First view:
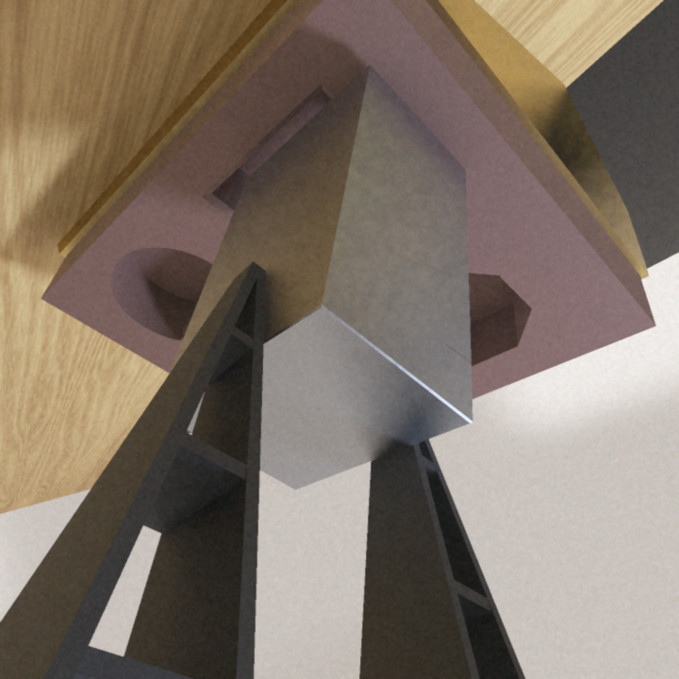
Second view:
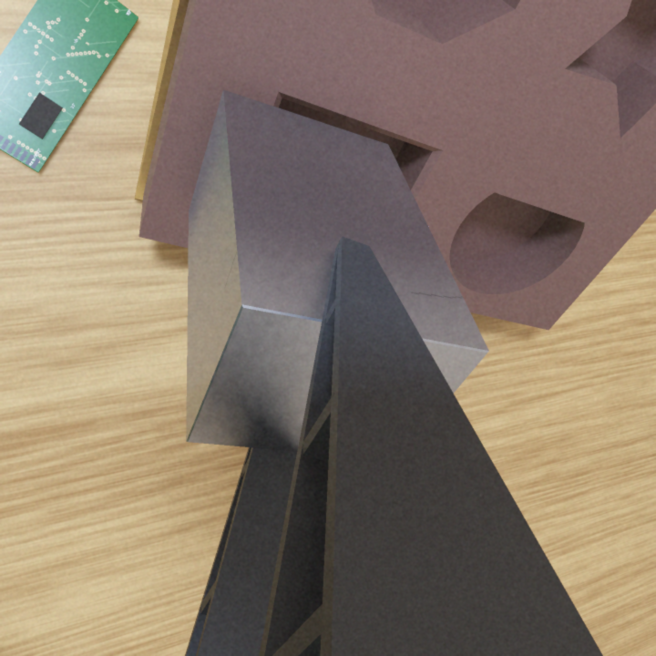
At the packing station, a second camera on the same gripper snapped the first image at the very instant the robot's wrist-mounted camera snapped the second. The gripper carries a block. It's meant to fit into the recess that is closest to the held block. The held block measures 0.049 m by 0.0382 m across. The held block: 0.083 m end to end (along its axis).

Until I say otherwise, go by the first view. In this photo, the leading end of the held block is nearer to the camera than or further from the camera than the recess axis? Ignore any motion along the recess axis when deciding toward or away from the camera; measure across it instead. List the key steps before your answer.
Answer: The first view: tip at (352, 173), recess at (310, 194)
The second view: tip at (286, 177), recess at (336, 186)
Let g be the gap along the axis, d the offset away from the first view's camera, and s the offset to the right in the first view
s ≈ 10.9 mm
In the first view it looks -8.3 mm out along the axis: 0.6 g + 0.8 d - 0.04 s = -8.3
In the second view it looks -12.7 mm across the axis (right is positive): 0.99 d + 0.1 s = -12.7
Solving: g = 5.5 mm, d = -13.9 mm
So: Nearer
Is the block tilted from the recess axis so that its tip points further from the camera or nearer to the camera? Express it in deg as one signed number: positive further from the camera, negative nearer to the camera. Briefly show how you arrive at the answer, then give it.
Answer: Tip at (352, 173)
50 mm back along its center line: (328, 297)
If it were straight, that would be at (332, 300)
The difference has a component of 2.3 px nearer to the camera
At about 3.05 px/mm, that's 2.3 / 3.05 = 0.8 mm
Its back end leans asin(0.8 / 50) = 1° that way, so its tip points further from the camera
So: 1
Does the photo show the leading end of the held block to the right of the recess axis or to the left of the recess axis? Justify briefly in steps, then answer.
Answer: Tip at (352, 173), recess at (310, 194)
Gap along the axis ≈ 5.2 mm
Pushed straight in, it lands at (354, 162)
Its miss has a component of 36.9 px to the right
Scale that way ≈ 3.39 px/mm
Offset = 36.9 / 3.39 = 10.9 mm
So: Right
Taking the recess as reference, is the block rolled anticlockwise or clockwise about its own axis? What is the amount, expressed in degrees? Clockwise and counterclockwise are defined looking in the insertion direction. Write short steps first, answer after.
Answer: Across its tip, its midline runs from (303, 125) to (397, 216)
Matched to the recess, that would run from (303, 125) to (396, 216)
So it's rolled about 1° anticlockwise
So: Anticlockwise, 1°
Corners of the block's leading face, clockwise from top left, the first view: (247, 177), (370, 63), (465, 169), (339, 256)
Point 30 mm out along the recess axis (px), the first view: (295, 260)
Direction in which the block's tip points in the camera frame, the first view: [0.12, -0.75, 0.65]
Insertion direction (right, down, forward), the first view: [0.11, -0.76, 0.64]
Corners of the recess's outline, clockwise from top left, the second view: (282, 101), (434, 154), (377, 254), (239, 218)
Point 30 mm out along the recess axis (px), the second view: (355, 242)
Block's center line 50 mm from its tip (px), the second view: (310, 288)
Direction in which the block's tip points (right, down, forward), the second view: [-0.16, -0.70, 0.69]
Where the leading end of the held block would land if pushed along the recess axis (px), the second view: (284, 168)
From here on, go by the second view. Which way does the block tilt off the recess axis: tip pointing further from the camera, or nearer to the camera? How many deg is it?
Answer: Nearer, 1°
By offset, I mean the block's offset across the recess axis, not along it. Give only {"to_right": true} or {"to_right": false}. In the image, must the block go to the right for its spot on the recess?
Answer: {"to_right": true}
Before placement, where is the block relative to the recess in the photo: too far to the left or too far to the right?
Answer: It's too far to the left.
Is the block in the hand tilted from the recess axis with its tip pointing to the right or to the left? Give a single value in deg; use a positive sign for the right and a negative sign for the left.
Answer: 1
